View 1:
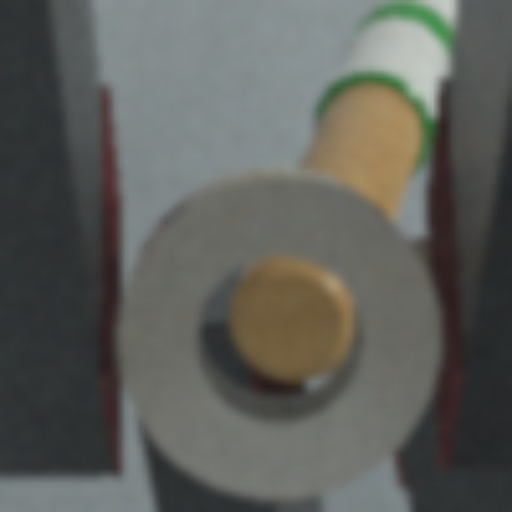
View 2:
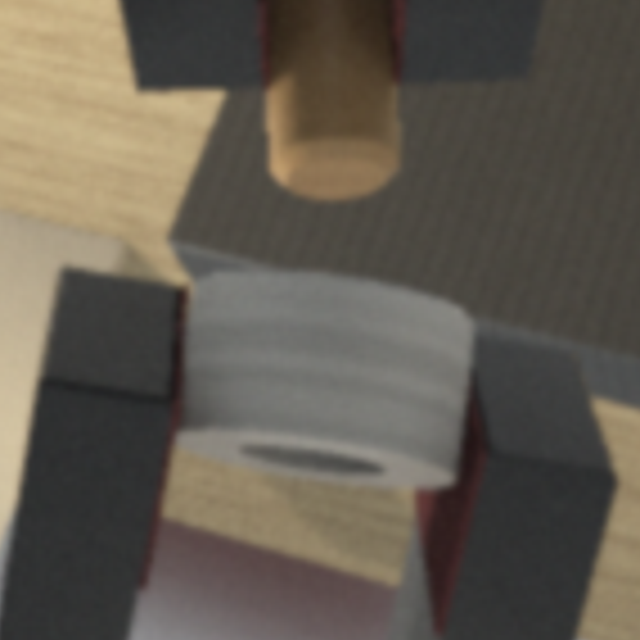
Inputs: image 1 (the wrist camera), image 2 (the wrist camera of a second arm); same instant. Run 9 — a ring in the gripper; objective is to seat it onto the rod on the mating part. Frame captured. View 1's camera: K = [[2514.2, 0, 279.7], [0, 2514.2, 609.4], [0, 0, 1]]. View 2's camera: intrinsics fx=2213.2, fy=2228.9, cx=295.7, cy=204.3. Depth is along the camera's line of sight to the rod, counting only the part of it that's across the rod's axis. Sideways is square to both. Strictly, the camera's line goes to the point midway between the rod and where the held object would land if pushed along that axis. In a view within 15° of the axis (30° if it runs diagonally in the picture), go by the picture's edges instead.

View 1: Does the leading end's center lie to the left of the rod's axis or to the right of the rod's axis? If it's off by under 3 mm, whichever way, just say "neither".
neither
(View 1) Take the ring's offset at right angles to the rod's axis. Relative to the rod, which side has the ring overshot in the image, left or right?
Left
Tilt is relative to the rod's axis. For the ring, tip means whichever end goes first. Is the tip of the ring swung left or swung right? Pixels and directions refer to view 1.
It's swung left.
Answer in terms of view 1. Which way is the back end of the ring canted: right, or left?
It's canted right.
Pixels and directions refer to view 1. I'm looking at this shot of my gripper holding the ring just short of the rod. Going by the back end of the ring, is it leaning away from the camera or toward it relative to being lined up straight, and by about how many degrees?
Toward the camera, 13°
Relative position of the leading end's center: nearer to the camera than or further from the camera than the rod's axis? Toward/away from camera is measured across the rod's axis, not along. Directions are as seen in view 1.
Nearer
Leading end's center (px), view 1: (276, 319)
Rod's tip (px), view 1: (293, 323)
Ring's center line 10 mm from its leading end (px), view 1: (278, 336)
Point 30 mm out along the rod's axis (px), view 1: (239, 453)
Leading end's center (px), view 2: (334, 305)
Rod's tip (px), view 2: (335, 179)
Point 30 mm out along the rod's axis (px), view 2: (350, 544)
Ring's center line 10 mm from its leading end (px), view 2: (316, 428)
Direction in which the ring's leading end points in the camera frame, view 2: [0.14, -0.96, 0.25]
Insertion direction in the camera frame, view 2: [-0.03, -0.92, 0.40]
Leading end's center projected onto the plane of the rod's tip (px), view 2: (329, 195)
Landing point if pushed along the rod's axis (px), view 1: (292, 283)
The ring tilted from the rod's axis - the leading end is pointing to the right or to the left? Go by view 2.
Right
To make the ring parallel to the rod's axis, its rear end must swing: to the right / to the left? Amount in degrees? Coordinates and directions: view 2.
10° right
